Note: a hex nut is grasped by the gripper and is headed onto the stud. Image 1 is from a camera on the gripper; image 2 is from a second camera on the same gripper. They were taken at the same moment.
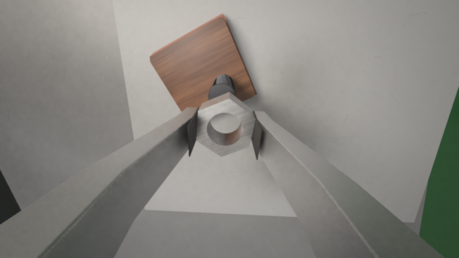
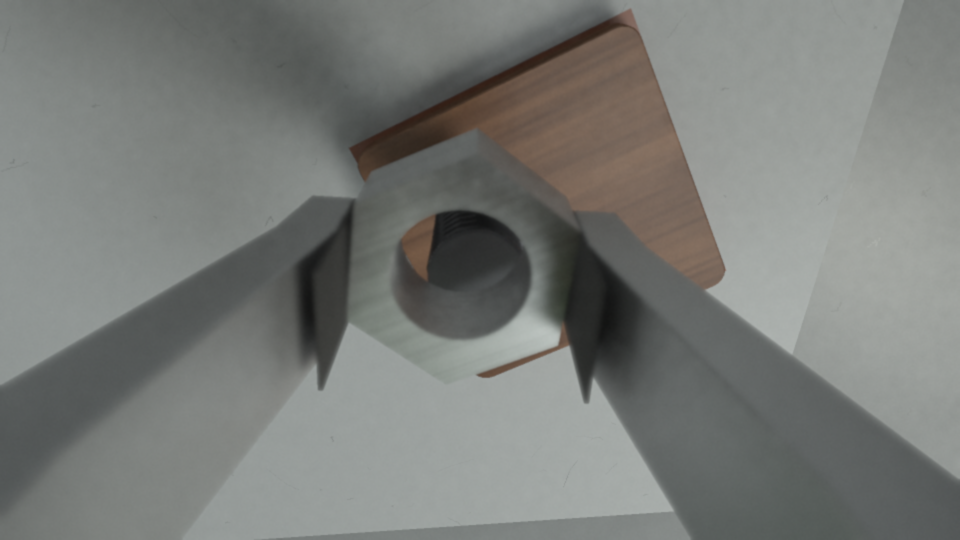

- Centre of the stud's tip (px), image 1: (222, 97)
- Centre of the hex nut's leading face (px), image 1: (225, 119)
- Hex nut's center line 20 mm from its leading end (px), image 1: (225, 129)
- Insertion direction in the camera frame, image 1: [0.00, -0.40, 0.92]
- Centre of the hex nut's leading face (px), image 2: (462, 236)
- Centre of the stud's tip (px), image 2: (477, 277)
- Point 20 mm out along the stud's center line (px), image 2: (477, 318)
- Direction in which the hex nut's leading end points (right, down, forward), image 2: [-0.01, -0.40, 0.92]
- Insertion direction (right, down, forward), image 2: [0.00, -0.40, 0.92]
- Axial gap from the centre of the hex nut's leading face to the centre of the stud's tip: 12 mm
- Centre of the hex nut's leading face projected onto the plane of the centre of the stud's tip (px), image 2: (463, 216)
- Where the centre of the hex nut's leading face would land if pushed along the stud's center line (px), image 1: (225, 114)
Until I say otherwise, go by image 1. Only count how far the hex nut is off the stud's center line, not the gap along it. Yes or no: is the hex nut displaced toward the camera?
No
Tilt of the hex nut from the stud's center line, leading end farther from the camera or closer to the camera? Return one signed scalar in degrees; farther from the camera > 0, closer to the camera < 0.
0
